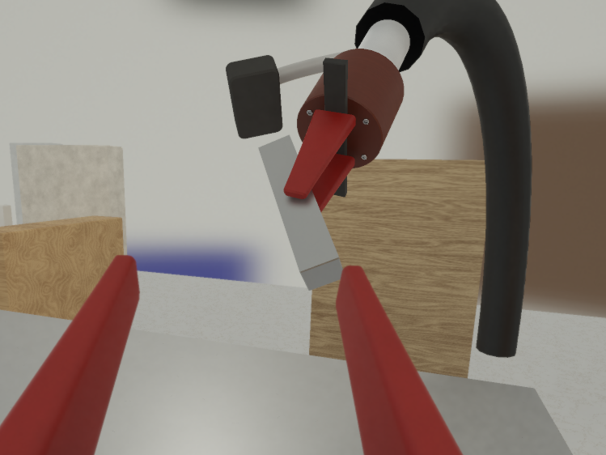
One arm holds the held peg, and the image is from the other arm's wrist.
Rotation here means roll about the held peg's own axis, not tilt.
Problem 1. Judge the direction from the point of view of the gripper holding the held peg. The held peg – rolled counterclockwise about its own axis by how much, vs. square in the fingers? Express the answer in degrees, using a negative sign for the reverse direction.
-10
